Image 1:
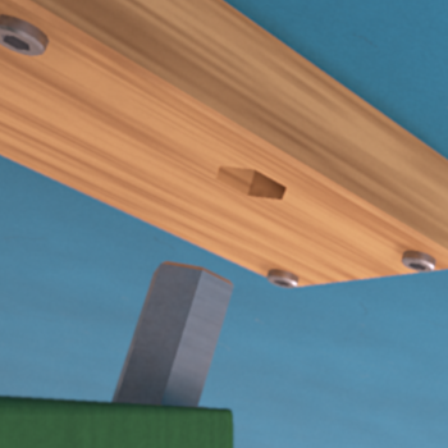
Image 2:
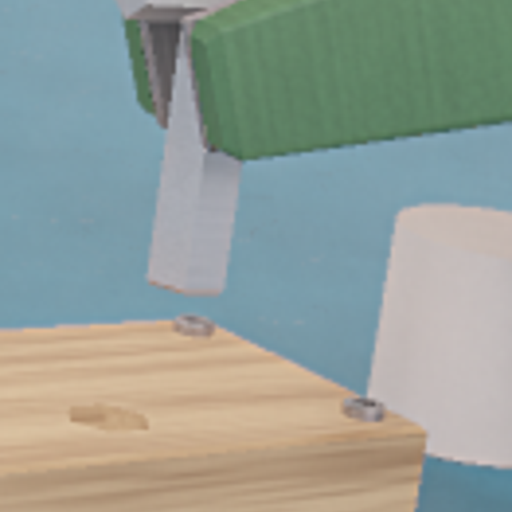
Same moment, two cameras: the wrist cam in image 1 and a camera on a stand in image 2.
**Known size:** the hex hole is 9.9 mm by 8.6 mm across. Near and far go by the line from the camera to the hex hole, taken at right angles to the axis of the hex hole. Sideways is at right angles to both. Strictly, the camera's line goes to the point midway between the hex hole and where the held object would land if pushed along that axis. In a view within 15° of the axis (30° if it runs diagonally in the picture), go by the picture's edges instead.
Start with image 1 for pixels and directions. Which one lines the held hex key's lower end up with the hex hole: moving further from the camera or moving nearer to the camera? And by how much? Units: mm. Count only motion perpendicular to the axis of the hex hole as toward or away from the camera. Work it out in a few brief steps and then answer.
Image 1: tip at [195, 274], hex hole at [251, 183]
Image 2: tip at [184, 284], hex hole at [108, 418]
Let g be the gap along the axis, d the offset away from image 1's camera, and s the offset to the right in image 1
s ≈ -3.0 mm
In image 1 it looks 12.7 mm out along the axis: 0.93 g + 0.37 d = 12.7
In image 2 it looks 6.3 mm across the axis (right is positive): -0.92 d - 0.39 s = 6.3
Solving: g = 15.9 mm, d = -5.6 mm
Final answer: Further, 5.6 mm

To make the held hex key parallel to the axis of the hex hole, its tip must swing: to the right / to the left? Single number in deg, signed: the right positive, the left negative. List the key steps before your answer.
Tip at [195, 274]
10 mm back along its center line: [170, 352]
If it were straight, that would be at [170, 352]
The difference has a component of 0.3 px to the right
At about 9.39 px/mm, that's 0.3 / 9.39 = 0.0 mm
Its back end leans asin(0.0 / 10) = 0° that way
Final answer: 0

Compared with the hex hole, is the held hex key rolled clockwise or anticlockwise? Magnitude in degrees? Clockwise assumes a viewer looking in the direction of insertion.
Clockwise, 8°

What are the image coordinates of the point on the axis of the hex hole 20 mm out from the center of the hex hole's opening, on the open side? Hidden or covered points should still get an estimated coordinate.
[208, 323]

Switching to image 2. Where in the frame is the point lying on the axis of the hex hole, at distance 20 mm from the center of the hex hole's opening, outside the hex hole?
[131, 240]

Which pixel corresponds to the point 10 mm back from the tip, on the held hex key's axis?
[197, 194]

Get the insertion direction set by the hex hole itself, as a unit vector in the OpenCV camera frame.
[-0.16, 0.92, 0.36]

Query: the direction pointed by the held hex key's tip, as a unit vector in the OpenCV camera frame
[-0.16, 0.92, 0.37]

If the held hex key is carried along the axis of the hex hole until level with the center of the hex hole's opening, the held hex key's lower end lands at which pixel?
[165, 424]

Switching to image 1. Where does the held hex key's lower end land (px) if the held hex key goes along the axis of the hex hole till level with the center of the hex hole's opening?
[231, 159]

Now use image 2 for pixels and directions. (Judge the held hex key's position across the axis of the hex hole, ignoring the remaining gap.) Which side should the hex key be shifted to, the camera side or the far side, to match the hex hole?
The camera side, 0.7 mm.

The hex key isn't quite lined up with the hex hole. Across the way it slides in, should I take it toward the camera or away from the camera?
toward
